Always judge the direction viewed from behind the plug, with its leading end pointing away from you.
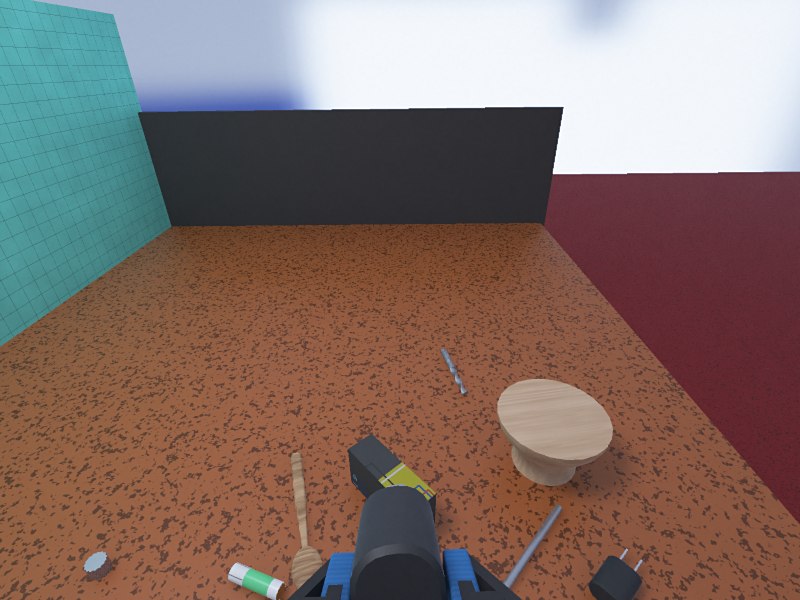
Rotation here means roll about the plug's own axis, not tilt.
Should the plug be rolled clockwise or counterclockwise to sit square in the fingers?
clockwise
